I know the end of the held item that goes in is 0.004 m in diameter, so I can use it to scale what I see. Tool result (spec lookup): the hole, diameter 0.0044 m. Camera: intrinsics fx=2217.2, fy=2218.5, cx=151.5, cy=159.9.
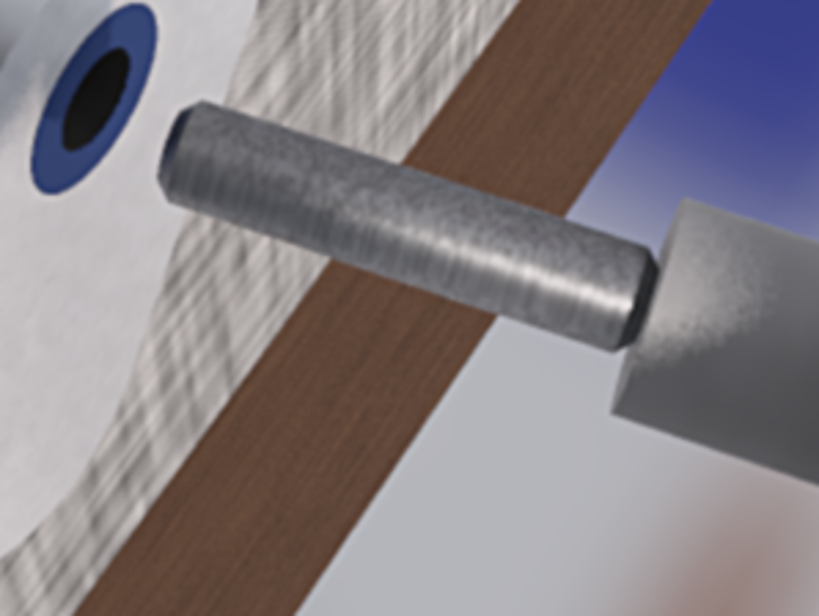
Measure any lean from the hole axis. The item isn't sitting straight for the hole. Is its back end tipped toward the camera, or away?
Away
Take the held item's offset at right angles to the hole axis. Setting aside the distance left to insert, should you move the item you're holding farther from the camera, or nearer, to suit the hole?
Farther
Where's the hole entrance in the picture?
(95, 99)
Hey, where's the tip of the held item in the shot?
(170, 146)
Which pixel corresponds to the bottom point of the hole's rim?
(66, 151)
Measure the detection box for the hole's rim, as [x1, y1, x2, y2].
[60, 46, 129, 151]
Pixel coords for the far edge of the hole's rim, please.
(114, 110)
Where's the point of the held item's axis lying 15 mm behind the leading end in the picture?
(565, 278)
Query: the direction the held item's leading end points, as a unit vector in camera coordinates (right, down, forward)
[-0.93, -0.31, 0.17]
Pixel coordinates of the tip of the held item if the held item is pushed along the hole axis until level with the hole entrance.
(86, 99)
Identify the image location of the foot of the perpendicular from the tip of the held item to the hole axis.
(178, 145)
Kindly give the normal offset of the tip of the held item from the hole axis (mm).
1 mm
